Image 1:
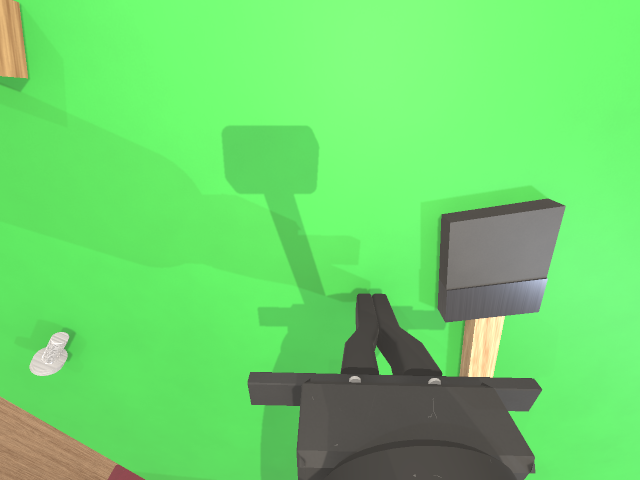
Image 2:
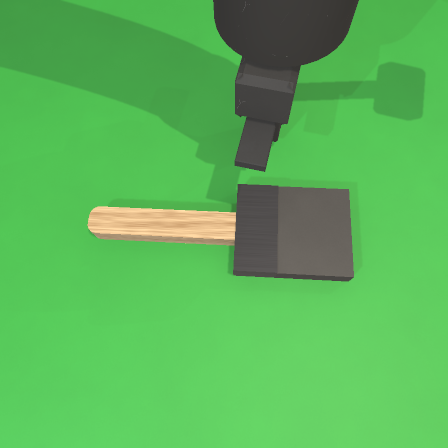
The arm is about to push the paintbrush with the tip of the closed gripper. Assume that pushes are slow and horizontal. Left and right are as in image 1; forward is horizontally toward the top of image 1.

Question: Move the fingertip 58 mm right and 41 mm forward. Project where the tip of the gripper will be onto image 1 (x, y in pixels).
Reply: (478, 251)

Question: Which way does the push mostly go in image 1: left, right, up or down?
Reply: right

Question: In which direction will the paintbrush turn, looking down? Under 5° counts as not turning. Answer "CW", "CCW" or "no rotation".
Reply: CW
